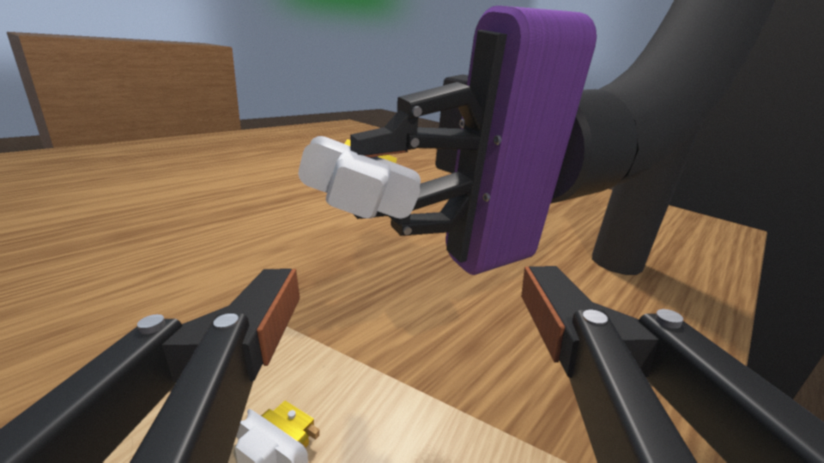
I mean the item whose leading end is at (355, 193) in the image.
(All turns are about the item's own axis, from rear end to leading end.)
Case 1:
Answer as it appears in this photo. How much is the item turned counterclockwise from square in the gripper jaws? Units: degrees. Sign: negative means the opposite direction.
-16.6

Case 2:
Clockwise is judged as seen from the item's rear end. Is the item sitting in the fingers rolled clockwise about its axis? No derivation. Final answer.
No

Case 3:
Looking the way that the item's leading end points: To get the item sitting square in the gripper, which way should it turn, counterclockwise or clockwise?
Clockwise

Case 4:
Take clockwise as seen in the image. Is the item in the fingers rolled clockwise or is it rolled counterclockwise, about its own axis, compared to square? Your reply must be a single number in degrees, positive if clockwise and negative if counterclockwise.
16.6

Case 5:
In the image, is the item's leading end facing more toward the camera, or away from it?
Toward
